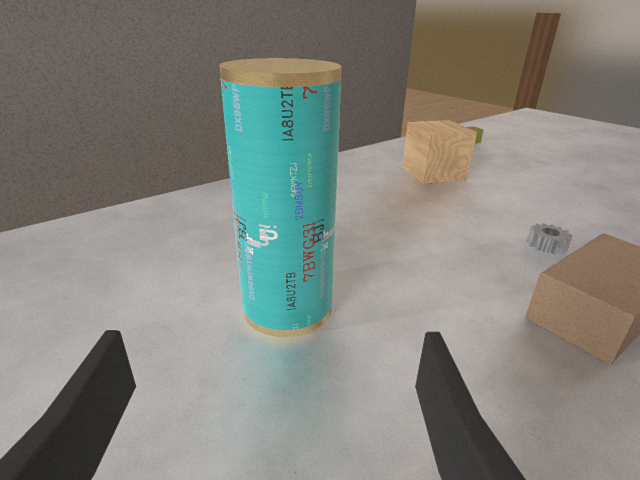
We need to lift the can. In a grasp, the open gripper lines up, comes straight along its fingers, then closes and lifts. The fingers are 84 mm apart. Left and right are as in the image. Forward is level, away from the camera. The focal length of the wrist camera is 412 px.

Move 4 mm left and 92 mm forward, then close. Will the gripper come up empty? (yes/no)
yes

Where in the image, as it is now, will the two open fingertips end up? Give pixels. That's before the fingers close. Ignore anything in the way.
(198, 218) and (372, 219)
